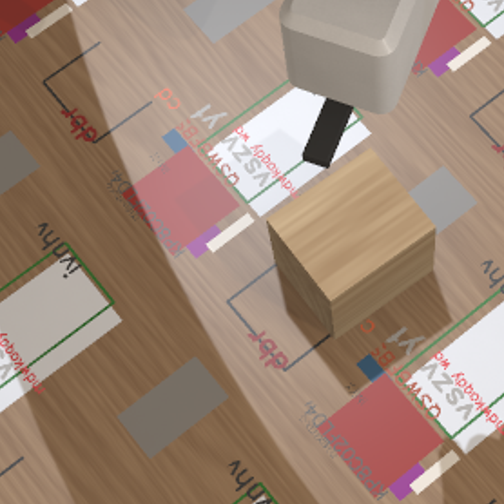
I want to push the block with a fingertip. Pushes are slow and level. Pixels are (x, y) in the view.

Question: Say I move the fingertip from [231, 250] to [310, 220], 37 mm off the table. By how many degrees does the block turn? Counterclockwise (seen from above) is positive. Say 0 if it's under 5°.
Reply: -19
